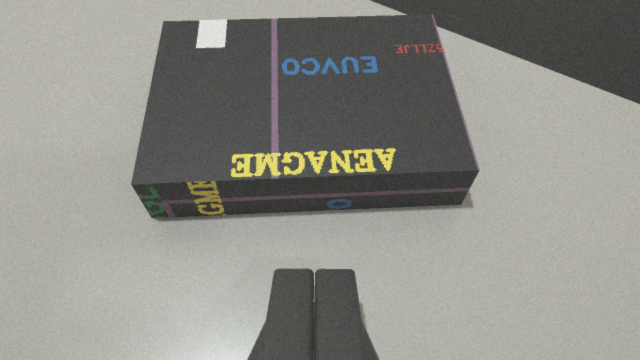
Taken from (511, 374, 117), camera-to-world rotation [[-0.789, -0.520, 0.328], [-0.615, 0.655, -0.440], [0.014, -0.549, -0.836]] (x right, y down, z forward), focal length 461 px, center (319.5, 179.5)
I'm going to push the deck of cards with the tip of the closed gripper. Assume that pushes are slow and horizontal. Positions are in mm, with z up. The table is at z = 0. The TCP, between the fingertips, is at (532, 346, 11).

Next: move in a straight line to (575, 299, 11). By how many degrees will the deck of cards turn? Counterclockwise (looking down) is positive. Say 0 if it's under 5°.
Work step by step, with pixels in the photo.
The push goes from (314, 301) to (302, 99).
In the photo, it goes mostly up.
The center of mass is at (303, 107). Projected to the push's height, it's at (303, 102).
The push's line passes through the center of mass.
Pushing up, through the center of mass, slides it with almost no turn.
Answer: 0

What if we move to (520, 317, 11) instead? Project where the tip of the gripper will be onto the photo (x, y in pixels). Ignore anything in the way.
(423, 241)

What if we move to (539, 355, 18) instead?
(267, 302)
